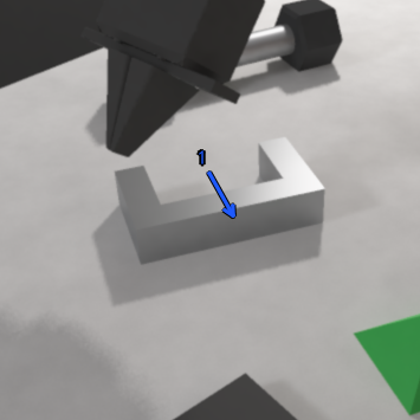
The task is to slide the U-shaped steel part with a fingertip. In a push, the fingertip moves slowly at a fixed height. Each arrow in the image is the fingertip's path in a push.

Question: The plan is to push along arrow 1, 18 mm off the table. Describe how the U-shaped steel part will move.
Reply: It slides along with almost no turn.
